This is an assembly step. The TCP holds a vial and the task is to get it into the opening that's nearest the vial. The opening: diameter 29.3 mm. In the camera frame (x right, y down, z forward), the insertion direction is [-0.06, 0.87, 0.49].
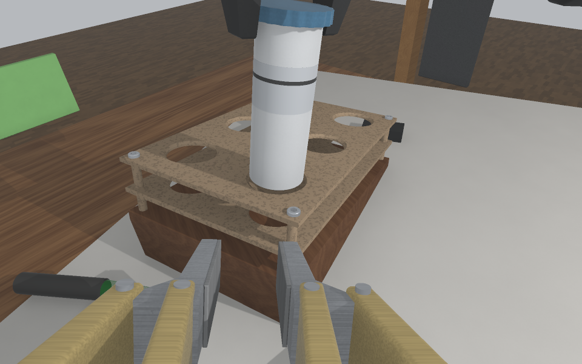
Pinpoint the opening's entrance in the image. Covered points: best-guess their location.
(276, 178)

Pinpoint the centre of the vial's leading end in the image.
(276, 176)

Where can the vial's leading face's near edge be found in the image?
(275, 190)

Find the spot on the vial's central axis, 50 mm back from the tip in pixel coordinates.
(284, 80)

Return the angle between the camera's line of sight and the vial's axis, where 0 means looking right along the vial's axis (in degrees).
58 degrees

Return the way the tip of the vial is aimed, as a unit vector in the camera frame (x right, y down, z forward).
[-0.09, 0.84, 0.54]

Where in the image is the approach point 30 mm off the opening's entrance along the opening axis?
(279, 124)

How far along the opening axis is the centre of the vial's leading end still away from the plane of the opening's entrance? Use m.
0.0028 m

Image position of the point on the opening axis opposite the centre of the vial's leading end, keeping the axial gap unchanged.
(276, 173)

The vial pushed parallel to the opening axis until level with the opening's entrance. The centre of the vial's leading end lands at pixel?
(276, 181)

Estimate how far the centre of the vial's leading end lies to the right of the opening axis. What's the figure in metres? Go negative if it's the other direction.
-0.0002

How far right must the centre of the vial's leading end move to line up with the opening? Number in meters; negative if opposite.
0.0002

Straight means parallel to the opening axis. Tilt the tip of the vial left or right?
Right

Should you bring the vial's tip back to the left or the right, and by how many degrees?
The right, 2°

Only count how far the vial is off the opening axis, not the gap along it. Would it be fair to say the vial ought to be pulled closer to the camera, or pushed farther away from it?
pushed

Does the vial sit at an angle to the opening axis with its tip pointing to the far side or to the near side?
Far side
